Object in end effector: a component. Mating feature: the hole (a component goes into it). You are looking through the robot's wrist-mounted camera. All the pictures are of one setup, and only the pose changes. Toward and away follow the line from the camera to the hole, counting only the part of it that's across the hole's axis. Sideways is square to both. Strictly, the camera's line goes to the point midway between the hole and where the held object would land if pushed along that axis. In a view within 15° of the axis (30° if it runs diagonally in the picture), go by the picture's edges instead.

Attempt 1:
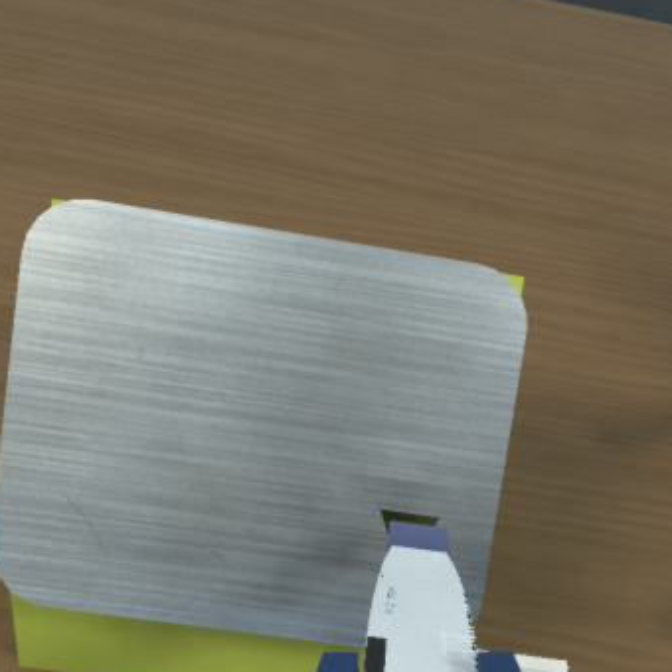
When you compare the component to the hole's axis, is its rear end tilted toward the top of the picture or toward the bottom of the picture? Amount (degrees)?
Down, 6°
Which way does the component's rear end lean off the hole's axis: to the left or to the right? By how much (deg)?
Left, 4°
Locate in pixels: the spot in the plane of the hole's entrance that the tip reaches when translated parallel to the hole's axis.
[409, 514]
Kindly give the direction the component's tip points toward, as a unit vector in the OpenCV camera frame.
[-0.01, -0.22, 0.98]

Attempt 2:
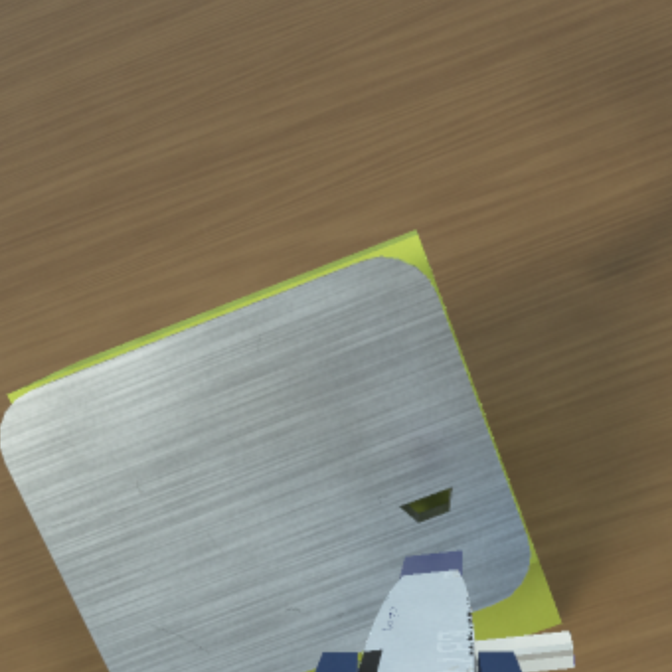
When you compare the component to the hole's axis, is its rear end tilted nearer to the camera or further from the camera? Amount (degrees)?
Nearer, 7°
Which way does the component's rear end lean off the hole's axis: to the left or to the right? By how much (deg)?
Left, 3°
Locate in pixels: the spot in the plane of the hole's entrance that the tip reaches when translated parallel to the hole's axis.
[430, 506]
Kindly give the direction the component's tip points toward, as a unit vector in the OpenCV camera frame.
[0.04, -0.14, 0.99]

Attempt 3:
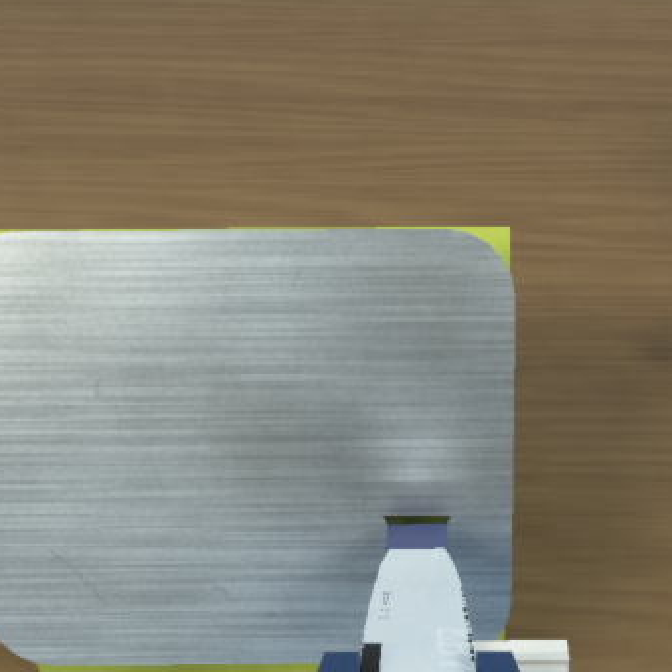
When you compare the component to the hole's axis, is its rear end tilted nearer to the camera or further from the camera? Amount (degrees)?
0°
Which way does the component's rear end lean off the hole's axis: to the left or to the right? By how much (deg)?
0°
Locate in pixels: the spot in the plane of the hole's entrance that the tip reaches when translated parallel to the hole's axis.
[417, 529]
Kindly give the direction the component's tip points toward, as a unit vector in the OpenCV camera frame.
[-0.01, -0.22, 0.98]

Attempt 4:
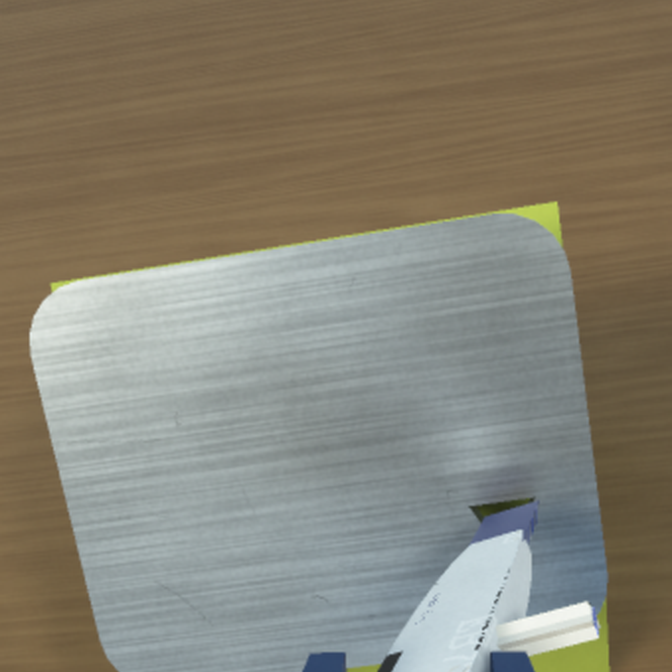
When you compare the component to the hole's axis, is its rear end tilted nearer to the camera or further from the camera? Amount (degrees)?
Further, 1°
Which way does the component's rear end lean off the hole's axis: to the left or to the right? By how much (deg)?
Left, 11°
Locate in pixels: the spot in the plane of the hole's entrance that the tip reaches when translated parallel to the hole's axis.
[514, 508]
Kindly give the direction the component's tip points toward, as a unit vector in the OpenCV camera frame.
[0.23, -0.27, 0.94]

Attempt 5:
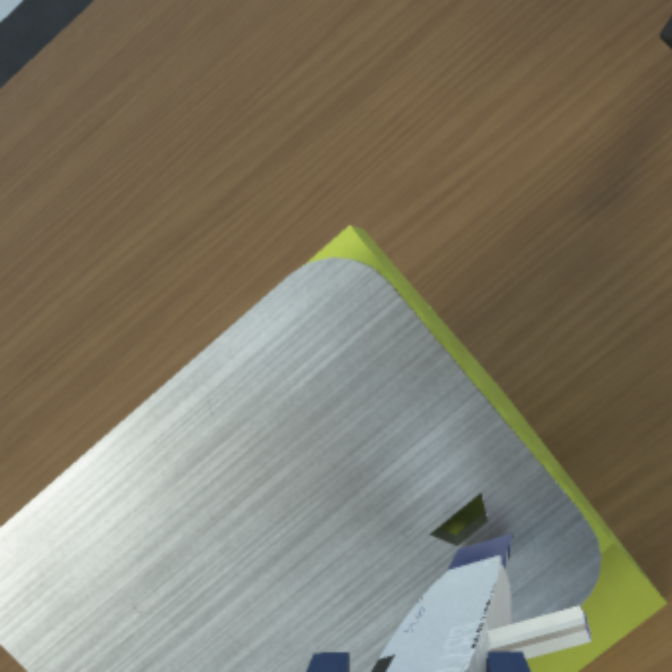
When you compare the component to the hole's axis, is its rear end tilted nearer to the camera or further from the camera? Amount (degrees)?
Nearer, 5°
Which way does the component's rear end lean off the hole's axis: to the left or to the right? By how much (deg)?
Left, 9°
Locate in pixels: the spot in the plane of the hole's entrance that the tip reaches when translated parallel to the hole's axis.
[488, 546]
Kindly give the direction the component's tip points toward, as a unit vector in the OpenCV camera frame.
[0.17, -0.17, 0.97]

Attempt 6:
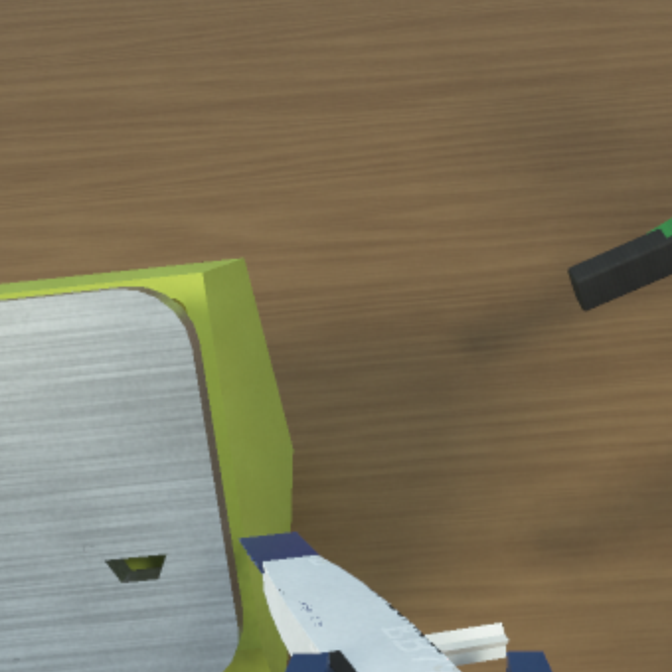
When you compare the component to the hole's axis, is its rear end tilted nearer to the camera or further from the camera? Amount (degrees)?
Nearer, 13°
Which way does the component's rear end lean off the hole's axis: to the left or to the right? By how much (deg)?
Right, 16°
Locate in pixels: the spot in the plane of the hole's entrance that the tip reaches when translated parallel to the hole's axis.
[279, 516]
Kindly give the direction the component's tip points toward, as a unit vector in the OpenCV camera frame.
[-0.36, -0.19, 0.91]
